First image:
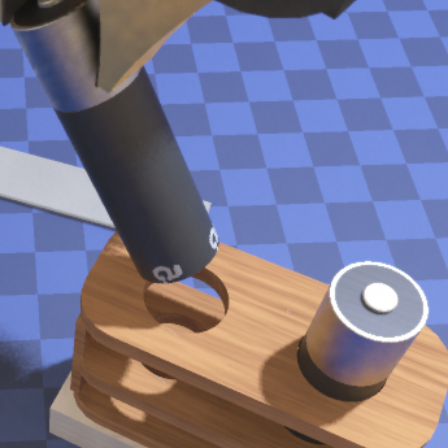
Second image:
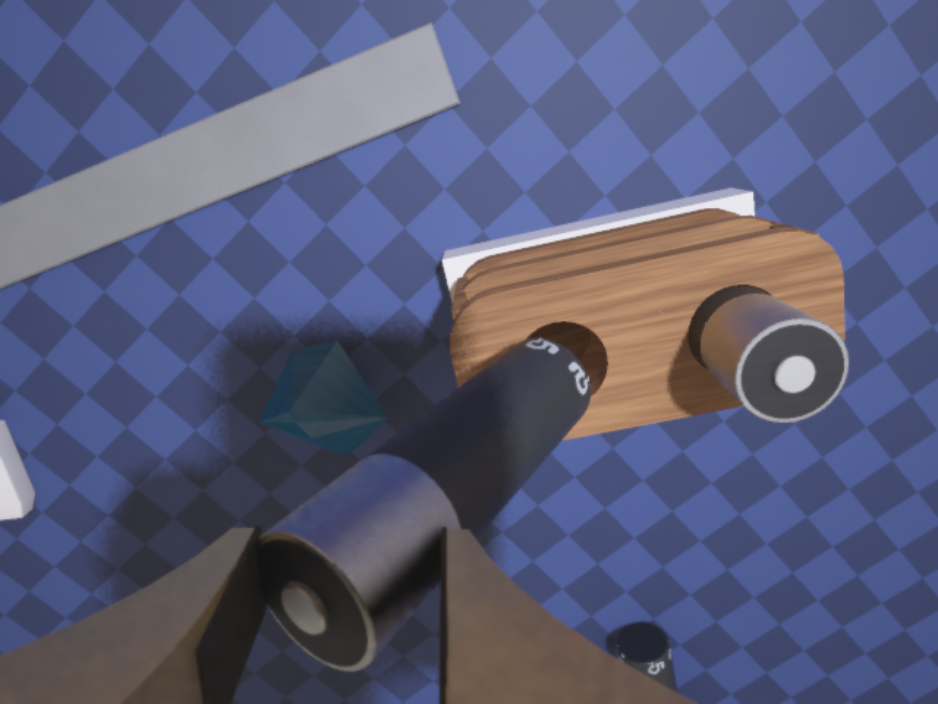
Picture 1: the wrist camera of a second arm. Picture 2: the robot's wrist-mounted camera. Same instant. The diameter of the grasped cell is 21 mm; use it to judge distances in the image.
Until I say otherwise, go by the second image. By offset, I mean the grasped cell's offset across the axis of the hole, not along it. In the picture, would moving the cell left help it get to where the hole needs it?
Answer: No
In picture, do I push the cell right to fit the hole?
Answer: Yes
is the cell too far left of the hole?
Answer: yes
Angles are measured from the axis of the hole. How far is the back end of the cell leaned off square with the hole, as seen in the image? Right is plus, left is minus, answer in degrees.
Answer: -30°
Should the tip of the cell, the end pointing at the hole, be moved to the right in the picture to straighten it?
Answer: No
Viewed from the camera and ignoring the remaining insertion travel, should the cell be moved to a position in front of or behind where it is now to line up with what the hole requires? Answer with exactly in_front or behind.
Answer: behind
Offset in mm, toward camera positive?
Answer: 2.3 mm
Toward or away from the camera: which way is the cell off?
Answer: Toward the camera
